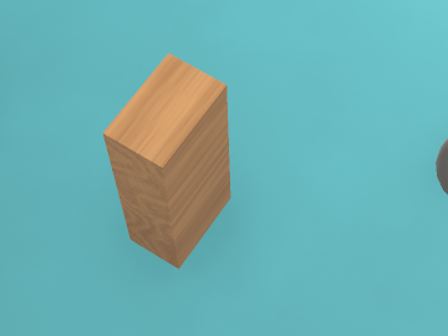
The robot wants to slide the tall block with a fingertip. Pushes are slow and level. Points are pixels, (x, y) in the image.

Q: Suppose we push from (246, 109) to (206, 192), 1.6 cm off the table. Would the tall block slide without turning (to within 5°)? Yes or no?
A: No
